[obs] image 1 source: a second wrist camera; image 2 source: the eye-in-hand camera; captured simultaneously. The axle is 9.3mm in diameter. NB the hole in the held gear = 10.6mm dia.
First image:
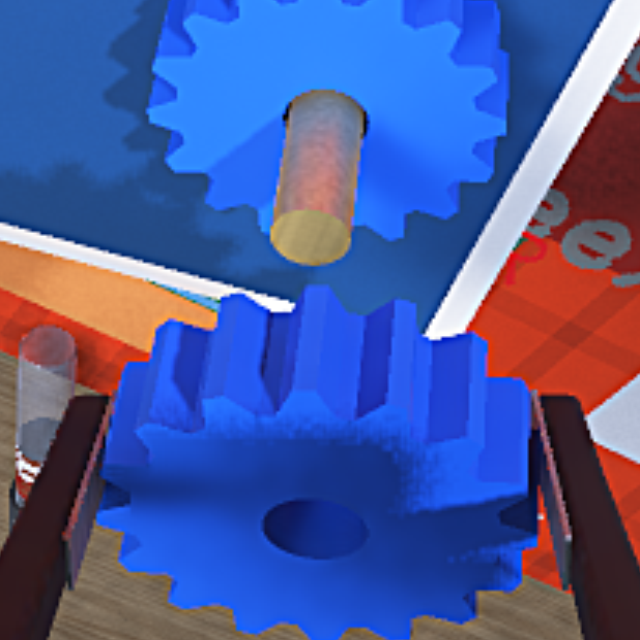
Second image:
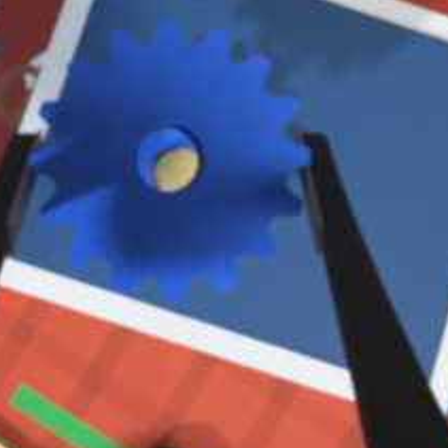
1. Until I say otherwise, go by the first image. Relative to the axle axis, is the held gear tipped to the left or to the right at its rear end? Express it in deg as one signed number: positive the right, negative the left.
0.0

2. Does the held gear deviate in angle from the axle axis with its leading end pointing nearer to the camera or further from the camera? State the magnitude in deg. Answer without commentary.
0.0°

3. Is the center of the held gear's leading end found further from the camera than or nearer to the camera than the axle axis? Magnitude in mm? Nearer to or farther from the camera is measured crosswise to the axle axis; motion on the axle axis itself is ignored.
1.7 mm further

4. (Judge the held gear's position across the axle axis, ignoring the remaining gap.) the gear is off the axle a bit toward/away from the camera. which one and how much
away, 1.7 mm

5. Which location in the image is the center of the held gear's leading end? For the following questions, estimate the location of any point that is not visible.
[326, 427]

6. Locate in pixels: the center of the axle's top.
[310, 237]

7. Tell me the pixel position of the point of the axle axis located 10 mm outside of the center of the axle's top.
[301, 302]

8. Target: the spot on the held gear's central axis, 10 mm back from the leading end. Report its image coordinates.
[317, 506]

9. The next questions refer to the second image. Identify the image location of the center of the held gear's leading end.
[166, 159]

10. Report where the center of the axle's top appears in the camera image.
[181, 172]

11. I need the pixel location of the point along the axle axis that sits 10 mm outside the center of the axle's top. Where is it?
[185, 172]

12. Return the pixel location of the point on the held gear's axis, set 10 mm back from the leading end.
[170, 159]

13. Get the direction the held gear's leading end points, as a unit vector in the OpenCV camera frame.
[-0.08, 0.14, 0.99]

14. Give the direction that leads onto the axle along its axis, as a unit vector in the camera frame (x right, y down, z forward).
[-0.08, 0.14, 0.99]

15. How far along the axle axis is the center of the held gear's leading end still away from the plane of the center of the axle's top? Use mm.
25.3 mm

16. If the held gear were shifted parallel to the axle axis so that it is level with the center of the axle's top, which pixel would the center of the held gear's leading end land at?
[159, 161]

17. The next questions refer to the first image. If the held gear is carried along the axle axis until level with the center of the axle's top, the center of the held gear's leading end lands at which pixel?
[346, 252]

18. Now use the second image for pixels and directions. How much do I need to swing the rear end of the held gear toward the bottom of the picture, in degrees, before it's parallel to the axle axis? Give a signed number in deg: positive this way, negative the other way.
0.0
